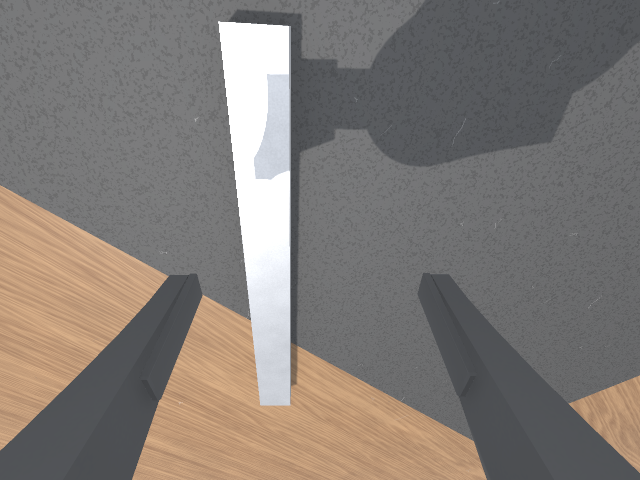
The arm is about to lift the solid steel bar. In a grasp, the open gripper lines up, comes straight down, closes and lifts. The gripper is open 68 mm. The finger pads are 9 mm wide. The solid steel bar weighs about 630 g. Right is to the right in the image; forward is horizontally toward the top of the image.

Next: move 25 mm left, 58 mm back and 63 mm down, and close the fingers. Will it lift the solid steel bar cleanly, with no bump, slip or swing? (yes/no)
yes
